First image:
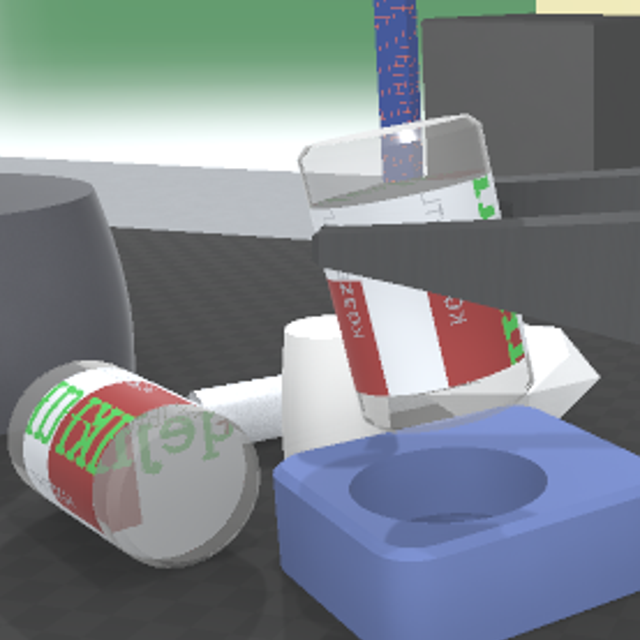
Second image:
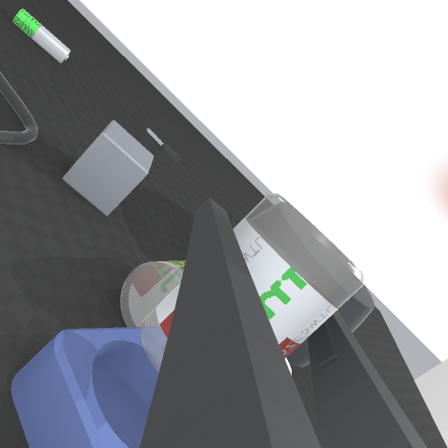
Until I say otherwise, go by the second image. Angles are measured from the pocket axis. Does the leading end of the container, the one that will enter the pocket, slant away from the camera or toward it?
toward

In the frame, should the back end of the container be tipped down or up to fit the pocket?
down

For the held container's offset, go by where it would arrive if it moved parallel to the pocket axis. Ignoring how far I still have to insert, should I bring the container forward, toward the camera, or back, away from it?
I should bring it back.
